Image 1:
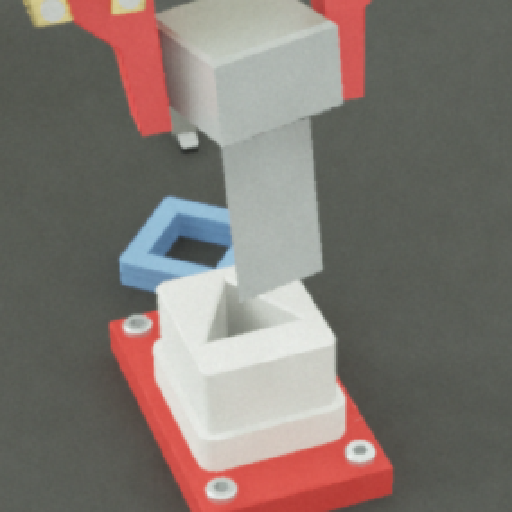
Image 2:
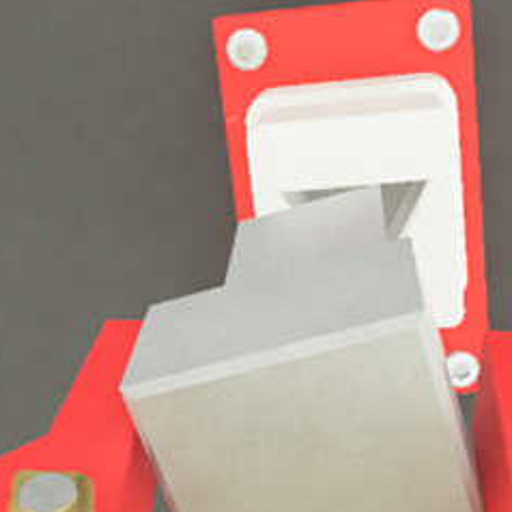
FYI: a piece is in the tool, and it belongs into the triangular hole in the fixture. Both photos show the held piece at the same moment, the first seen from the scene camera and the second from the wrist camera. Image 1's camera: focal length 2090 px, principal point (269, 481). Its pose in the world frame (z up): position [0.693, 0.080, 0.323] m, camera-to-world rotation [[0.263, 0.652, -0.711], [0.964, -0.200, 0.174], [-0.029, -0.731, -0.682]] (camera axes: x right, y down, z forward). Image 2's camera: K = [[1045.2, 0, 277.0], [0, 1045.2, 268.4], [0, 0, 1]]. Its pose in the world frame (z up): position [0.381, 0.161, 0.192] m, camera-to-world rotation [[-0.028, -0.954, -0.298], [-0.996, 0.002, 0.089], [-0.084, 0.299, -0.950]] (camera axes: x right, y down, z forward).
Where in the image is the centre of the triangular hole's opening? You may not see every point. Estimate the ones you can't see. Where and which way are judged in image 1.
(244, 312)
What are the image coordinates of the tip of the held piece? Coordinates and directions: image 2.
(320, 237)
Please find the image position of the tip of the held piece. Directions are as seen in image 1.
(267, 278)
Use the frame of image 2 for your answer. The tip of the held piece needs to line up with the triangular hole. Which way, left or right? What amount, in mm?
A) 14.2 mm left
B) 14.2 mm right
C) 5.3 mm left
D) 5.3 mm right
D
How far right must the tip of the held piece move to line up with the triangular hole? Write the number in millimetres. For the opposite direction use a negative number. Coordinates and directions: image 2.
5.3
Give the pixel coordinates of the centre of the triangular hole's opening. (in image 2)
(356, 228)
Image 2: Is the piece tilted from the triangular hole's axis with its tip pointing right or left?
Left
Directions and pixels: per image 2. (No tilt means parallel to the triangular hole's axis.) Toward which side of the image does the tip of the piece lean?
Left
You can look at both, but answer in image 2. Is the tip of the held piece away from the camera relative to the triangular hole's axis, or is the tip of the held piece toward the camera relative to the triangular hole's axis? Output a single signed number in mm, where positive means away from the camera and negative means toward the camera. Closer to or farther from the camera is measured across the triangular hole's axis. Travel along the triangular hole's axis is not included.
-0.5
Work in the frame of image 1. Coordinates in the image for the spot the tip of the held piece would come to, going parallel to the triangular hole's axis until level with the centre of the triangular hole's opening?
(268, 310)
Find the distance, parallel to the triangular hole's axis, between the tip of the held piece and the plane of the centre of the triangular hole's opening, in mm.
9.1 mm
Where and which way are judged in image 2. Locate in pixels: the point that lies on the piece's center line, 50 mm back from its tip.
(316, 418)
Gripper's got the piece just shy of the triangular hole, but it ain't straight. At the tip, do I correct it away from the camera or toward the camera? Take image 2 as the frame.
Away
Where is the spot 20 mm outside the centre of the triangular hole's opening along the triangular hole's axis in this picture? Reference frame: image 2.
(355, 267)
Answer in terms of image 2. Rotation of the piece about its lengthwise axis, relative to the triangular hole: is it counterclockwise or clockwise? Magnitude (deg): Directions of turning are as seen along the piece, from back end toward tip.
Counterclockwise, 11 degrees
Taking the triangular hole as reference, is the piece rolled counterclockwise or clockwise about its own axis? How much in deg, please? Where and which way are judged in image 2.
Counterclockwise, 11 degrees
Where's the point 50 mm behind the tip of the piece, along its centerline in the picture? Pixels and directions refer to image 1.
(245, 70)
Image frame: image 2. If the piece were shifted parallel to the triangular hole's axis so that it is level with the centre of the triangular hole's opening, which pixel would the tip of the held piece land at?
(323, 221)
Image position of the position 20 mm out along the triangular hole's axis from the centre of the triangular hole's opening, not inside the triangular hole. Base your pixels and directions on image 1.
(241, 239)
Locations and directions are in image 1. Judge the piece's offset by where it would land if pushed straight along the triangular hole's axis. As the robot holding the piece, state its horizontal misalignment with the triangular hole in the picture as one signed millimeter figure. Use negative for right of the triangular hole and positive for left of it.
-5.3 mm
